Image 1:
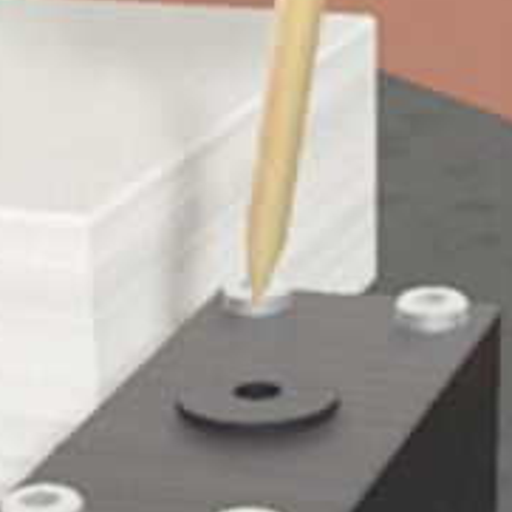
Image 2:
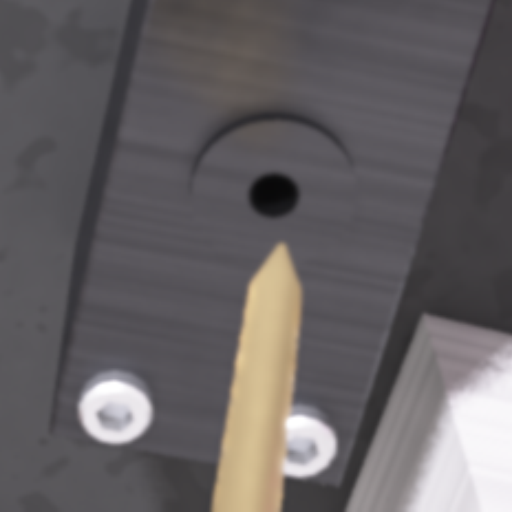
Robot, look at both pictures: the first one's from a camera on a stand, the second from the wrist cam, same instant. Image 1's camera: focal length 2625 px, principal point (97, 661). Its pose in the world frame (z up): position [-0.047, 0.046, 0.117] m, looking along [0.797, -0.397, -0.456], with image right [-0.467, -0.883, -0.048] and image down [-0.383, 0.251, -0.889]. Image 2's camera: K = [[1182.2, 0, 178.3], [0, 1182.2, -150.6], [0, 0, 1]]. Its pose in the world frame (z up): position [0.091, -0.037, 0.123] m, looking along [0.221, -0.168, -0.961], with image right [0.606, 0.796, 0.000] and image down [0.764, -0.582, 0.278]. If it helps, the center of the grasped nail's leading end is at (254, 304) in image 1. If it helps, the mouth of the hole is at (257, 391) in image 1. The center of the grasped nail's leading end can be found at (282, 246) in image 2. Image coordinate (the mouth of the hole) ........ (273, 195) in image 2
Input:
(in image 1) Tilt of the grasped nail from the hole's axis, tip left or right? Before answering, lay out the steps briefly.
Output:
Tip at (254, 304)
20 mm back along its center line: (289, 79)
If it were straight, that would be at (249, 76)
The difference has a component of 39.1 px right
At about 11.95 px/mm, that's 39.1 / 11.95 = 3.3 mm
Its tail end leans asin(3.3 / 20) = 9° that way, so its tip points left
Answer: Left

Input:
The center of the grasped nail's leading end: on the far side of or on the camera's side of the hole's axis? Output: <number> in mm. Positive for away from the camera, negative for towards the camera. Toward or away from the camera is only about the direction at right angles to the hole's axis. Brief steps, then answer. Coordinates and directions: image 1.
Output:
Image 1: tip at (254, 304), hole at (257, 391)
Image 2: tip at (282, 246), hole at (273, 195)
Let g be the gap along the axis, d the offset away from image 1's camera, and s the offset to the right in image 1
s ≈ -0.1 mm
In image 1 it looks 7.5 mm out along the axis: 0.93 g + 0.36 d = 7.5
In image 2 it looks 4.0 mm out along the axis: 0.54 g + 0.84 d - 0.02 s = 4.0
Solving: g = 8.3 mm, d = -0.6 mm
Answer: -0.6
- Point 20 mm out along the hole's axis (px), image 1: (252, 171)
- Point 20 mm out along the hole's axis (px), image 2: (295, 351)
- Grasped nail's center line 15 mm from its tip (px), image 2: (264, 376)
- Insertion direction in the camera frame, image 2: [0.00, -0.28, 0.96]
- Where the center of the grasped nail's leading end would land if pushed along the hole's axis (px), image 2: (274, 189)
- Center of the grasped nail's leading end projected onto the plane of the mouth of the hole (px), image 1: (256, 393)
